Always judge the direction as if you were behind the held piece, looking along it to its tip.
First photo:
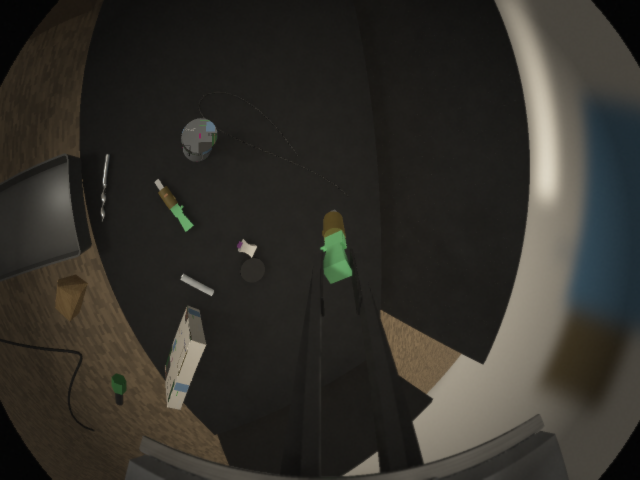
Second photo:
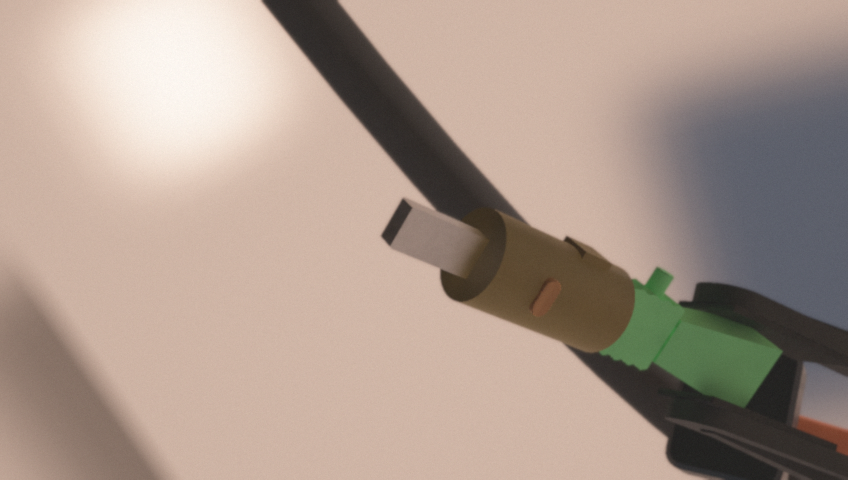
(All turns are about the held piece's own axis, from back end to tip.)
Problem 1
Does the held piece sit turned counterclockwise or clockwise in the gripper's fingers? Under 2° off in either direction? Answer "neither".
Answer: counterclockwise
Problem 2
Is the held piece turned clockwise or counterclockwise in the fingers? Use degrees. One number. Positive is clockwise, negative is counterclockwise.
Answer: -26
